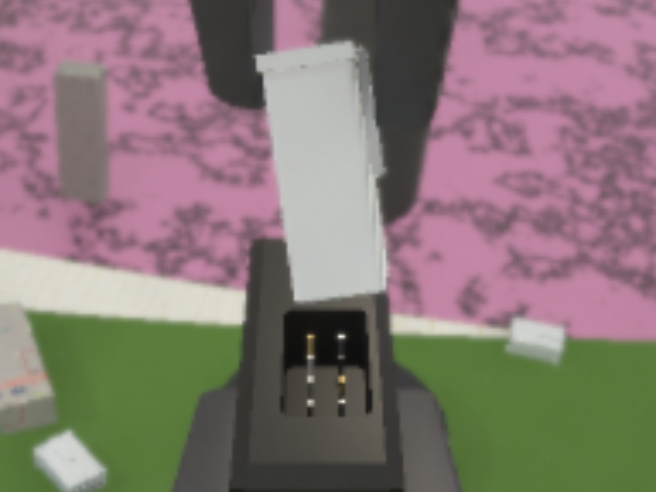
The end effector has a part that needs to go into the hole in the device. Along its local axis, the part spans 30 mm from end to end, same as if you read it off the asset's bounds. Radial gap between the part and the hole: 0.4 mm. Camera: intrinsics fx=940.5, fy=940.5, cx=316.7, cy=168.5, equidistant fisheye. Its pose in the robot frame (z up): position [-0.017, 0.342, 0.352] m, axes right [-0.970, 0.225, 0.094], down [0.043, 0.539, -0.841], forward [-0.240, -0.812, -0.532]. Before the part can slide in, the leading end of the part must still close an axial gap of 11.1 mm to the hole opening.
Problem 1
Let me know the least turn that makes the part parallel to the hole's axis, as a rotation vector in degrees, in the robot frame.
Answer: [-33, -1, 3]

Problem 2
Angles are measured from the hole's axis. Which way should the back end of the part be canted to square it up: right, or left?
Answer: It should be canted right.

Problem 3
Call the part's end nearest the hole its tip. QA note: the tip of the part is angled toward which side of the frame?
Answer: Right

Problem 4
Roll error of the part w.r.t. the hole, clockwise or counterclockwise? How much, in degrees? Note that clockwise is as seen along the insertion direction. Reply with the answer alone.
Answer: Clockwise, 3 degrees

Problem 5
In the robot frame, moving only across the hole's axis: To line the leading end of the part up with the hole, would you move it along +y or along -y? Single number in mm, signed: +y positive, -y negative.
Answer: 2

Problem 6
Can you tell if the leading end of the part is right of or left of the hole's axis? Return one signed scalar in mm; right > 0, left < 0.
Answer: 2

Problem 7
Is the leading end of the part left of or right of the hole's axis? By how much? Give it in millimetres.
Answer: Right, 2 mm

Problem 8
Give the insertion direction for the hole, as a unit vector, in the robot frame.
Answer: [-0.10, 0.01, -1.00]

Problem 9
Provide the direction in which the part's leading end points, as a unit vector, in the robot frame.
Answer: [-0.10, 0.55, -0.83]

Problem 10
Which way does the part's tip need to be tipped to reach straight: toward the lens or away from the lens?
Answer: Away from the lens, by 32°.

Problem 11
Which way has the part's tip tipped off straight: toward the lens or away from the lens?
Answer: Toward the lens, by 32°.

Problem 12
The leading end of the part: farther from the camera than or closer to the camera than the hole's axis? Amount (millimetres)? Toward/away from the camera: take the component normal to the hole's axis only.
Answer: Farther, 2 mm

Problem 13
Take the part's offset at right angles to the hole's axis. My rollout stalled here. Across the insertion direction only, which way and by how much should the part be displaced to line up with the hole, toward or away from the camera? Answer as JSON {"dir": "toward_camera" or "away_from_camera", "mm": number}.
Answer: {"dir": "toward_camera", "mm": 2}

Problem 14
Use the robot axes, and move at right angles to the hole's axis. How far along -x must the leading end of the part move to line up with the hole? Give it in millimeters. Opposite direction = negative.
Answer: -3

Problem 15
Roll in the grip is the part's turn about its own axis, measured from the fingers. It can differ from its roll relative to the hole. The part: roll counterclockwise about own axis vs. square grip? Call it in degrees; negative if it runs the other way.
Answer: 9

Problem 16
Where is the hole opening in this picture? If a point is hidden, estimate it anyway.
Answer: (326, 360)

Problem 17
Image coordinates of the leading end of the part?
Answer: (344, 286)

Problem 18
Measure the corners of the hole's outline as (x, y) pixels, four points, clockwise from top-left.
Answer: (284, 309), (366, 308), (373, 416), (280, 417)

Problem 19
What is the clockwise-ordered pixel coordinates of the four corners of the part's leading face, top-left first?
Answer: (310, 280), (388, 270), (385, 292), (294, 304)

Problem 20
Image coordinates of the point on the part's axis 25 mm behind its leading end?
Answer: (317, 92)

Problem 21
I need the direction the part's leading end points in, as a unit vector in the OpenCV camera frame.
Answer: [0.14, 0.99, 0.01]

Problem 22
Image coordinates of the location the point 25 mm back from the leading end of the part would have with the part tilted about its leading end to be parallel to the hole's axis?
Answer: (348, 116)

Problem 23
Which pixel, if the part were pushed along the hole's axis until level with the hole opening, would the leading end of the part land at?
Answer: (343, 348)
